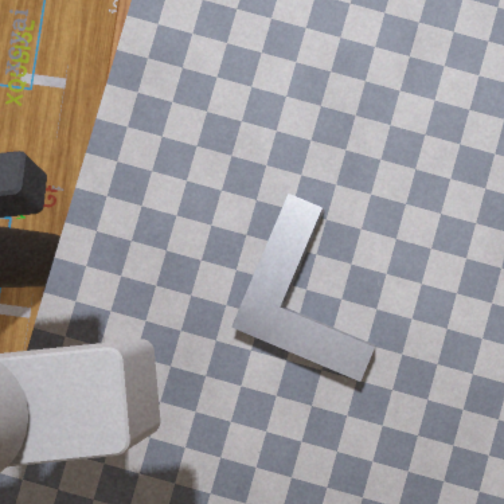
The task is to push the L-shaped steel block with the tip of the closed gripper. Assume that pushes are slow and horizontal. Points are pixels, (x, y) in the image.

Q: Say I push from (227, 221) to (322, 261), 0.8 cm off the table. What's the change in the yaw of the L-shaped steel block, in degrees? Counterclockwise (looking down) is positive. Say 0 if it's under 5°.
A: -36
